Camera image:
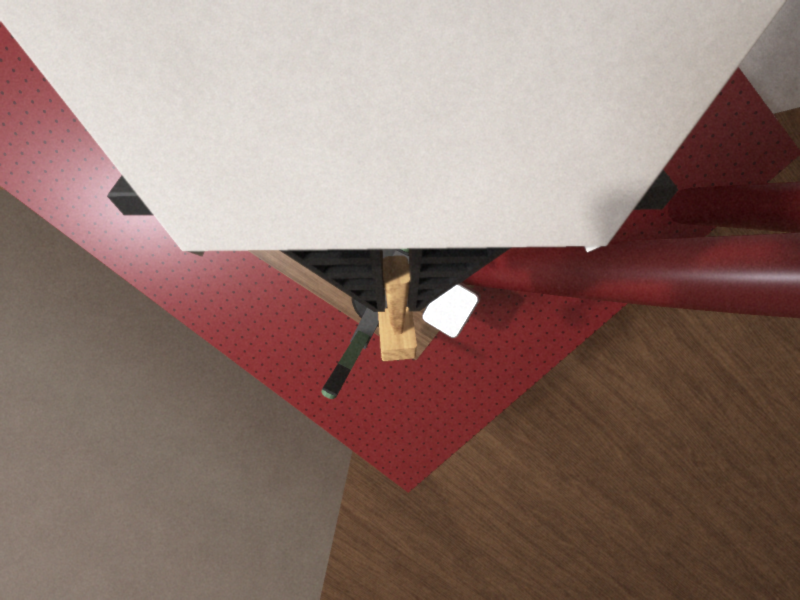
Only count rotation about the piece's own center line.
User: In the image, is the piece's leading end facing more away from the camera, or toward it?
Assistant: Away
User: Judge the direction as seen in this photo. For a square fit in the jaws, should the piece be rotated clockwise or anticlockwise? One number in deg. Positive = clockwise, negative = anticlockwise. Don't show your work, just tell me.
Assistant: 5
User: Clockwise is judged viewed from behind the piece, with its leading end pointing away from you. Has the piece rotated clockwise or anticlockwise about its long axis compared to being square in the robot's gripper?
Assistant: Anticlockwise
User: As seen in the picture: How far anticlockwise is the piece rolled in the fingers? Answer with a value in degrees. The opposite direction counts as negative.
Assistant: 5
